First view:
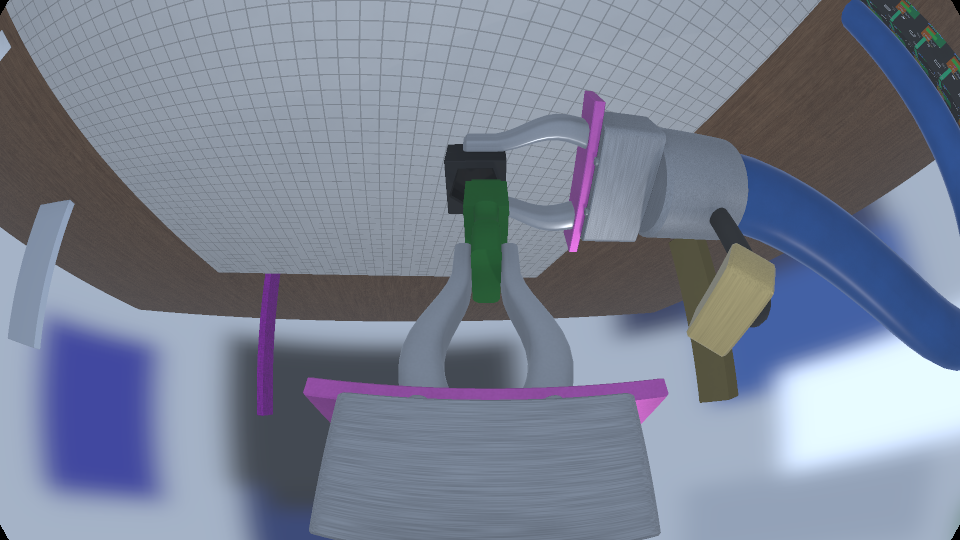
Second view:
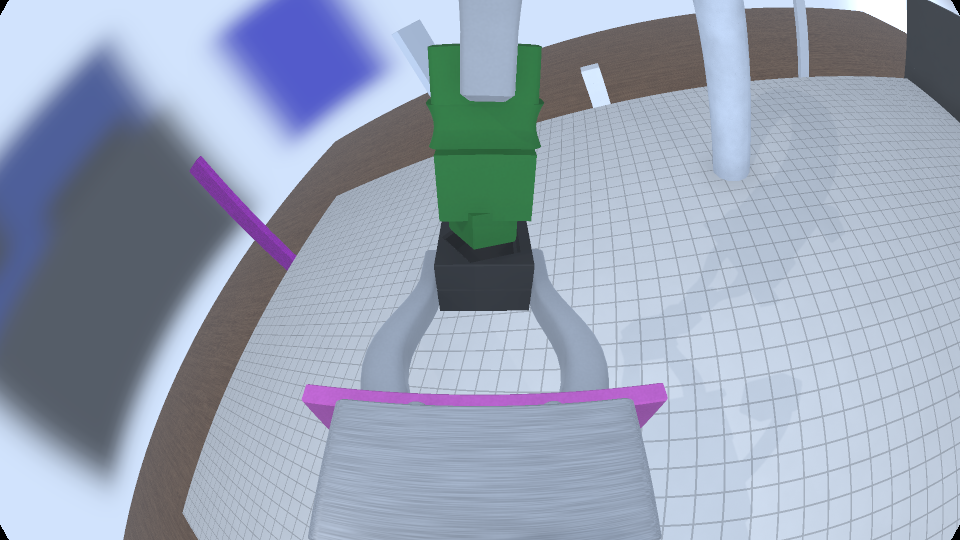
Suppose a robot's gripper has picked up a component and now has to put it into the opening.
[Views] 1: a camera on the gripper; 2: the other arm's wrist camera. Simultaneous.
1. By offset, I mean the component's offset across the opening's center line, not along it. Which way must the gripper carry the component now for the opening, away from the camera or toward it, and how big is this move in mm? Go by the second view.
Away from the camera, 5.6 mm.

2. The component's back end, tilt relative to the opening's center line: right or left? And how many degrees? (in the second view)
0 deg

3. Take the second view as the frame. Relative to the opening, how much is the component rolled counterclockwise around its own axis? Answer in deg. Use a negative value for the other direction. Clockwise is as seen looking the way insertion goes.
0
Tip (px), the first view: [486, 195]
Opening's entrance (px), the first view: [475, 188]
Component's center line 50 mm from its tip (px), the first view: [486, 258]
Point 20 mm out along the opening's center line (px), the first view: [474, 209]
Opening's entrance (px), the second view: [484, 236]
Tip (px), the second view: [485, 229]
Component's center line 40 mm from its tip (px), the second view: [484, 116]
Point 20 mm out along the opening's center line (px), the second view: [483, 189]
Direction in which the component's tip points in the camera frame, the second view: [0.01, 0.75, 0.66]
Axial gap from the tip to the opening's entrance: 7.2 mm
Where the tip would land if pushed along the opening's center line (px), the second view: [485, 245]
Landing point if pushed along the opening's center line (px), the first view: [486, 188]

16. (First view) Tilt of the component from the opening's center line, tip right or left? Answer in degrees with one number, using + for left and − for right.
0
